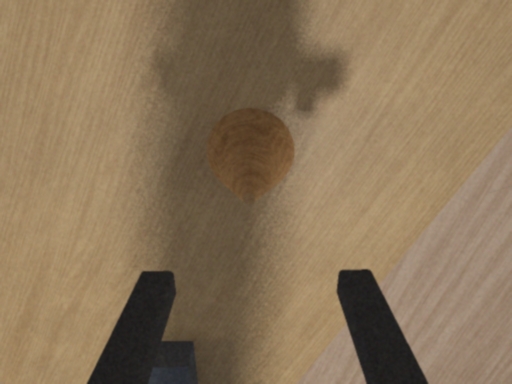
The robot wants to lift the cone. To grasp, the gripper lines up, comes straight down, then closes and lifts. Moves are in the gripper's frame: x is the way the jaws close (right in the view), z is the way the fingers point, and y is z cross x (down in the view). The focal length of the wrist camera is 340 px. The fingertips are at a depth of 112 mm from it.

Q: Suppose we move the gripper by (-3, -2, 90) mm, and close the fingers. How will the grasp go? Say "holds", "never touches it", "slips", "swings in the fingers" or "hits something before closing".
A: holds
